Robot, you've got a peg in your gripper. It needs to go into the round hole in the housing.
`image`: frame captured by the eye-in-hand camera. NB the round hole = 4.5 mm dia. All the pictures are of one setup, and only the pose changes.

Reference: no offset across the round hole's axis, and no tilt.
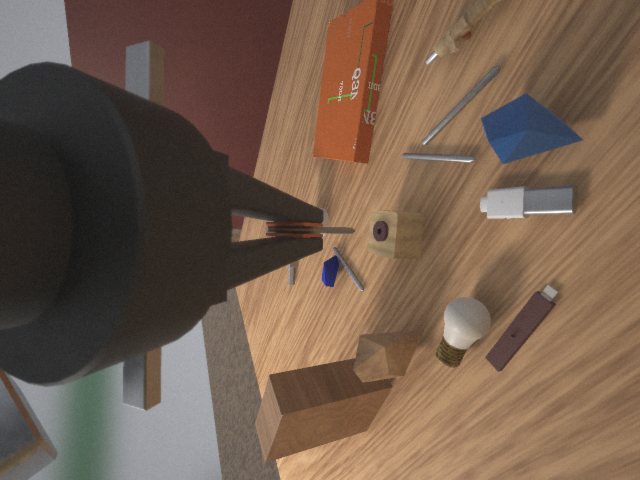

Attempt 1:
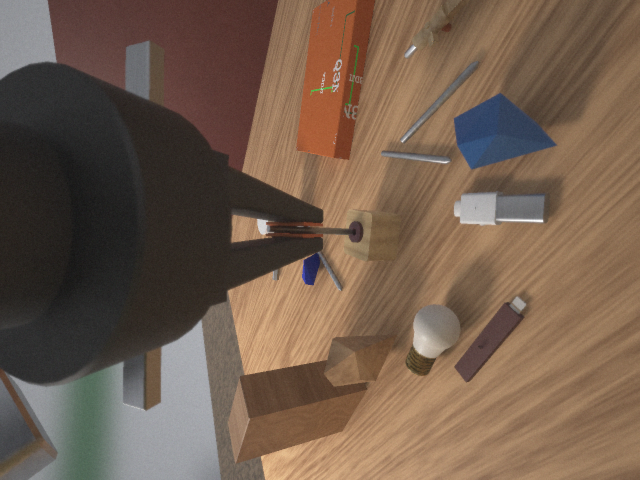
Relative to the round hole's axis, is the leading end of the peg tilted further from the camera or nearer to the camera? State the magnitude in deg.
4.0° further

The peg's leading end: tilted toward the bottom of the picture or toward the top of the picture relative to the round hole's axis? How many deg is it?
1.1° down

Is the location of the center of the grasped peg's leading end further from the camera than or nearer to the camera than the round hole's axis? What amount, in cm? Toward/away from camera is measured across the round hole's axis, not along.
0.11 cm further
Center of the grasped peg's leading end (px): (352, 232)
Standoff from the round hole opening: 0.02 cm

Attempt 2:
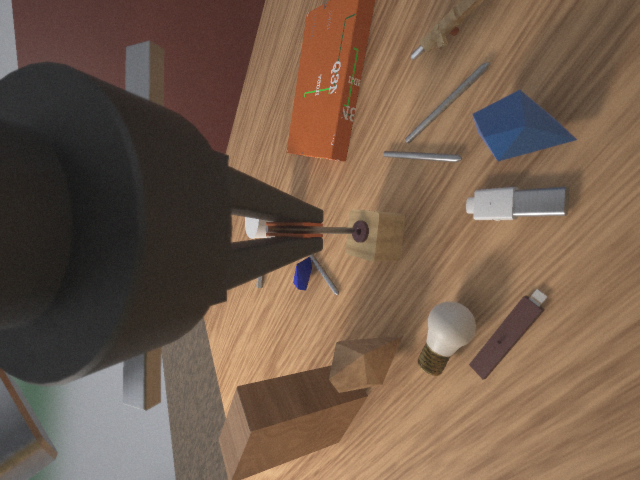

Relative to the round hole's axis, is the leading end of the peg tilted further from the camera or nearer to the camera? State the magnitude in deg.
5.9° nearer

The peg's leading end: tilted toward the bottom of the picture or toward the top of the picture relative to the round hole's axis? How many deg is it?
1.6° up

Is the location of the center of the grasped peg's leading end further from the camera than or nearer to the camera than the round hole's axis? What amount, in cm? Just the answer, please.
0.37 cm further
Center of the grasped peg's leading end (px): (354, 230)
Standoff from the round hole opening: 0.02 cm

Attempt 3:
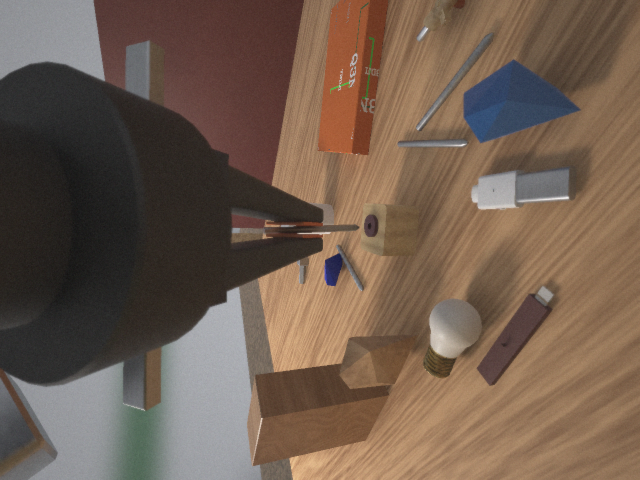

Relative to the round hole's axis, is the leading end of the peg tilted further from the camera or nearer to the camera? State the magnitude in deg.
4.6° nearer

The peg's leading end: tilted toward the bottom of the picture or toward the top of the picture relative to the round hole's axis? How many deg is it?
3.1° up

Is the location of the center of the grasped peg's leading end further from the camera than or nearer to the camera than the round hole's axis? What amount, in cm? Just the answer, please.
0.36 cm further
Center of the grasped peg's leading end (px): (359, 227)
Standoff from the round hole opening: 0.52 cm

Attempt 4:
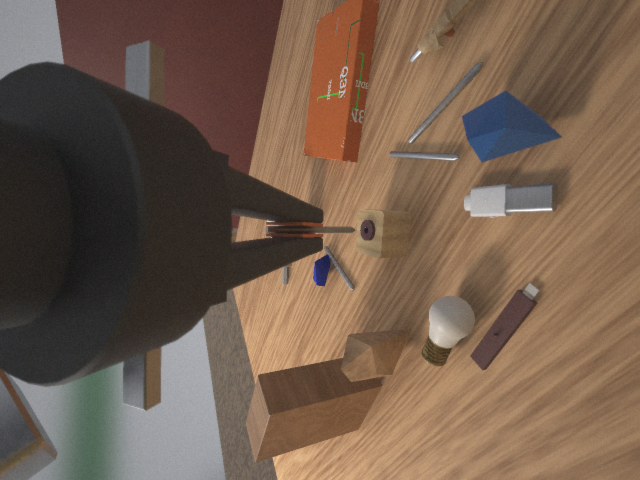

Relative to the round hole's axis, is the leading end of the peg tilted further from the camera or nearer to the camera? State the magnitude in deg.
0.0°

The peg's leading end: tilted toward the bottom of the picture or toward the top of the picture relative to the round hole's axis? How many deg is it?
0.0°

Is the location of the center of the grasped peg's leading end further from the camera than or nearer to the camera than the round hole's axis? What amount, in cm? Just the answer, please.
0.36 cm nearer
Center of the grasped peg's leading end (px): (354, 229)
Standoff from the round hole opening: 1.13 cm

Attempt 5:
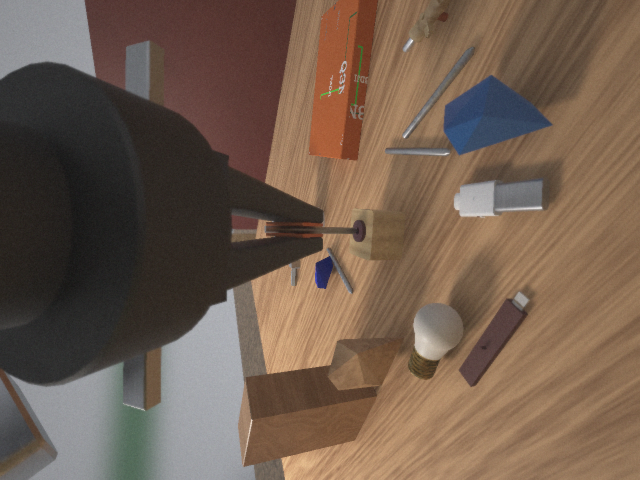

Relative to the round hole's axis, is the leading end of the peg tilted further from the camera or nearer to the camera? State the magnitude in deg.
0.0°

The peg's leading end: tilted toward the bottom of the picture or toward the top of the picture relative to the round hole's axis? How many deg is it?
0.1° down

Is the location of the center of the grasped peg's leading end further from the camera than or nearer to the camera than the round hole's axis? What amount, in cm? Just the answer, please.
0.01 cm nearer
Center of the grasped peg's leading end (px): (357, 230)
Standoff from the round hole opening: 0.02 cm

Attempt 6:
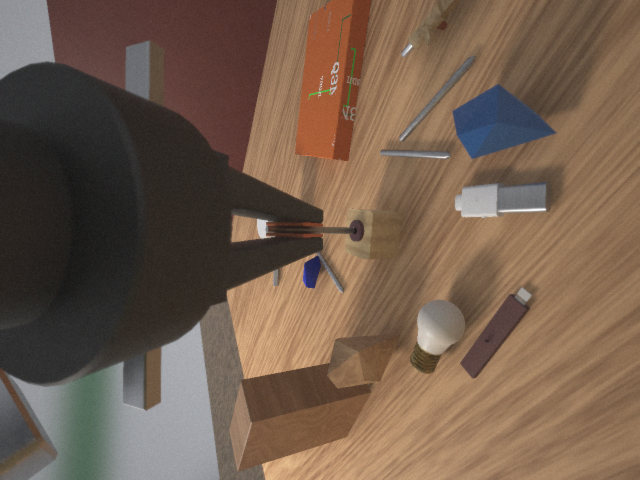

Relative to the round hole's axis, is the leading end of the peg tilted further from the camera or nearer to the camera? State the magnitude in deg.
0.0°

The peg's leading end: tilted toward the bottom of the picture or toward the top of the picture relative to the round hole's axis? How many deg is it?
0.0°

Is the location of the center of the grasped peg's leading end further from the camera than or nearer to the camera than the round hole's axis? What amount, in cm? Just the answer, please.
0.00 cm
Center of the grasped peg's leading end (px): (354, 230)
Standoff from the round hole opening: 0.02 cm

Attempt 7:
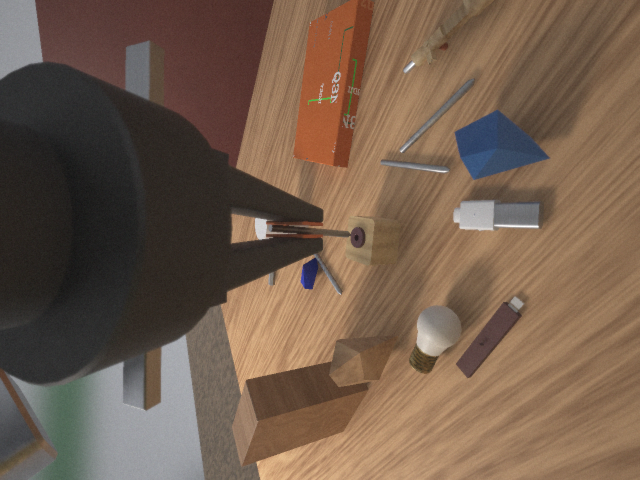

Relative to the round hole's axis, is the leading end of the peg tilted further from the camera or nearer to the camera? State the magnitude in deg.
6.1° further

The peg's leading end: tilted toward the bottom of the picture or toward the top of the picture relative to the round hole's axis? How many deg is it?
3.2° down

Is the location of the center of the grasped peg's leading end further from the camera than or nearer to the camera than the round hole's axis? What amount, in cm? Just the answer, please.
0.28 cm nearer
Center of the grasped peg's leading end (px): (350, 234)
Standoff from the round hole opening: 0.70 cm
